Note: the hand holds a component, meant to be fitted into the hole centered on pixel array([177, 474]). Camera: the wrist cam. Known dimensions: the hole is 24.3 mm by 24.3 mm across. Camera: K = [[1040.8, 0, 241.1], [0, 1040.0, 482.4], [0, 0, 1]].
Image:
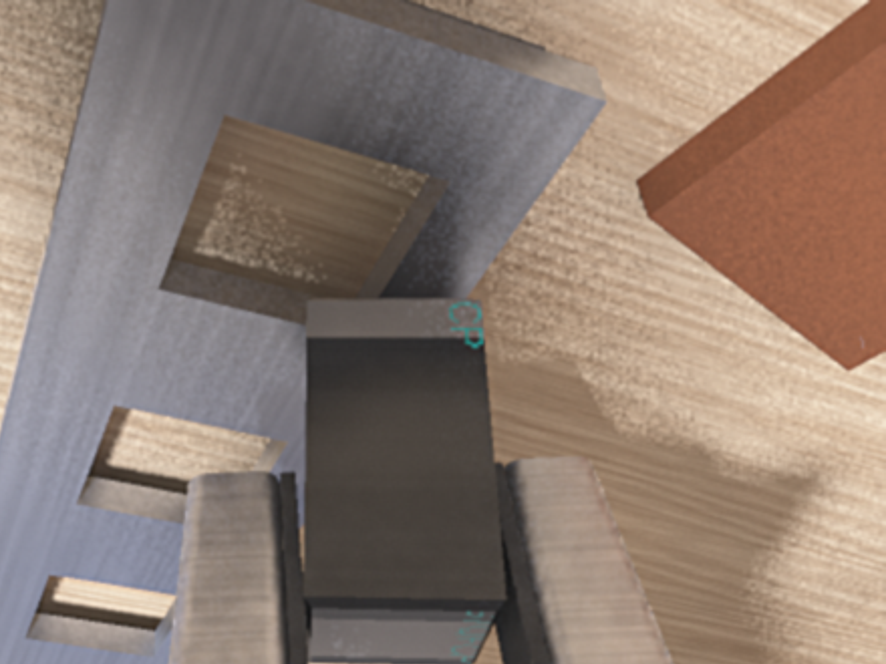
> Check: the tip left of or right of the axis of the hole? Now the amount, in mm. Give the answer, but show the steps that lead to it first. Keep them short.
Tip at (387,343), hole at (177,474)
Gap along the axis ≈ 3.5 mm
Pushed straight in, it lands at (384,321)
Its miss has a component of 208.3 px right
Scale that way ≈ 7.7 px/mm
Offset = 208.3 / 7.7 = 27.1 mm
Final answer: Right, 27.1 mm
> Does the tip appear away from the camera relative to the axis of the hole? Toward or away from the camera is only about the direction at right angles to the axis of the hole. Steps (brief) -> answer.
Tip at (387,343), hole at (177,474)
Gap along the axis ≈ 3.5 mm
Pushed straight in, it lands at (384,321)
Its miss has a component of 147.0 px toward the camera
Scale that way ≈ 4.91 px/mm
Offset = 147.0 / 4.91 = 29.9 mm
Final answer: No
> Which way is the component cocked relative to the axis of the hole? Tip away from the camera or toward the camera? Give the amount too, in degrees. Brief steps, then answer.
If it were straight, the component would be seen about 48° from end-on
It's seen about 55° from end-on
Its tail end leans 55 - 48 = 7° away from the camera, so its tip points toward the camera
Final answer: Toward, 7 deg
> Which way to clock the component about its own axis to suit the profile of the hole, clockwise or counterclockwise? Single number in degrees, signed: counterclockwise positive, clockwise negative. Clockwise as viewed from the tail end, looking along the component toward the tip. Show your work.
Across its tip, its midline runs from (314,343) to (460,343)
Matched to the hole, that would run from (319,327) to (451,359)
So it's rolled about 22° counterclockwise
Final answer: -22
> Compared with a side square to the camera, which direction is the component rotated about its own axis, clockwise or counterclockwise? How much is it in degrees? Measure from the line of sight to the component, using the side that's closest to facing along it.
Clockwise, 5 deg
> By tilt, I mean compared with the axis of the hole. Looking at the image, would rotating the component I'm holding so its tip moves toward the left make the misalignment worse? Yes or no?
No
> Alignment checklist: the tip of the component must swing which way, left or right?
left
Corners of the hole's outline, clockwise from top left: (113,405), (288,442), (231,532), (76,504)
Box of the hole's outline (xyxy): [76, 405, 288, 532]
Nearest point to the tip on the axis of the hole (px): (176,495)
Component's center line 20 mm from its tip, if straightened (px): (402,484)
